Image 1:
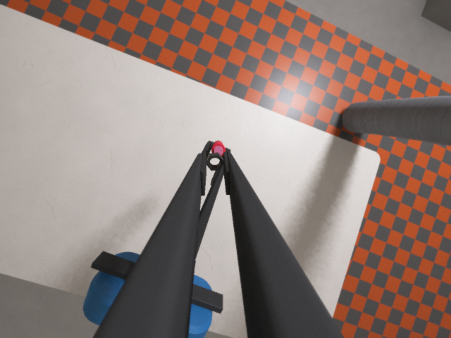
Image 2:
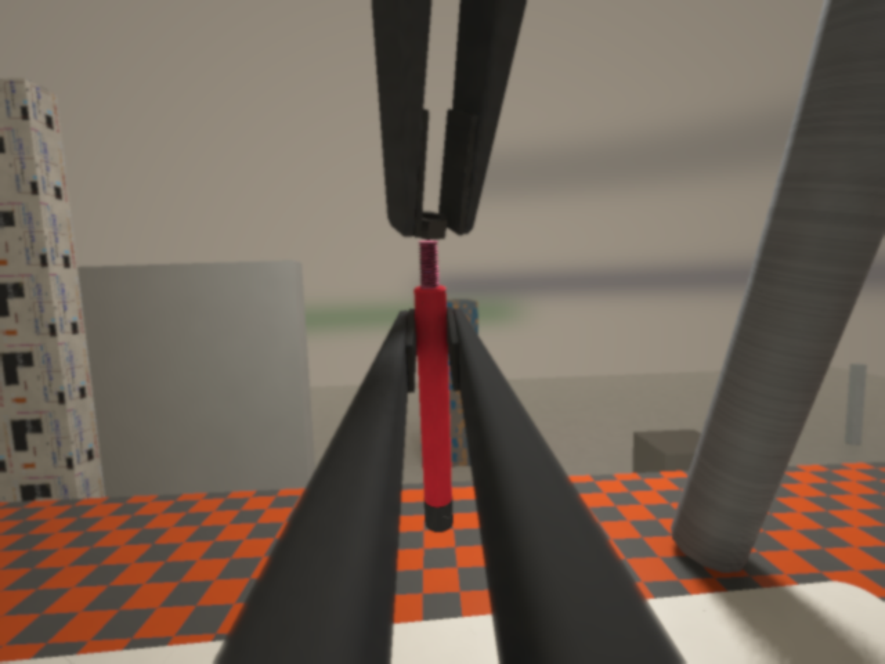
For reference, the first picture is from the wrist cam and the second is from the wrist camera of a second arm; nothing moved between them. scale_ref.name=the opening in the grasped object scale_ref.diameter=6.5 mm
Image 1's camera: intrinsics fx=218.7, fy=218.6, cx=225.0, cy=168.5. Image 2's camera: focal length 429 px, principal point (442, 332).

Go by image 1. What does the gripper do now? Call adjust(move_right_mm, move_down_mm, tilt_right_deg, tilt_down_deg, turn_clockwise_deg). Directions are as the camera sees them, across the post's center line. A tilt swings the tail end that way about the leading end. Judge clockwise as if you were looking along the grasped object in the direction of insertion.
adjust(2.3, -5.2, -2, -15, 0)
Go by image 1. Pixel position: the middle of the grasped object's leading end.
(214, 160)
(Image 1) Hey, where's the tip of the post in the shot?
(218, 151)
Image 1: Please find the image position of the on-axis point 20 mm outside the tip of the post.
(218, 153)
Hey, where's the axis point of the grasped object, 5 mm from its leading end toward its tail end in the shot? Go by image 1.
(214, 163)
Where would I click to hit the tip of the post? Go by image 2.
(427, 241)
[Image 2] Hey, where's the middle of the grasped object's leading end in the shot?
(427, 234)
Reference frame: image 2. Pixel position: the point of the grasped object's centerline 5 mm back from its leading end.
(429, 216)
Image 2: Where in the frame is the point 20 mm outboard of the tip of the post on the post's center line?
(425, 166)
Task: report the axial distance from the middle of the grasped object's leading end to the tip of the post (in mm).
2.3 mm
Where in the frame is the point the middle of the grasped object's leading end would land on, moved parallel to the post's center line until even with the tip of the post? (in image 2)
(427, 243)
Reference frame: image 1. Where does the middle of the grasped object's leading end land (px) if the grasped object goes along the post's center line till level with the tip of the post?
(214, 159)
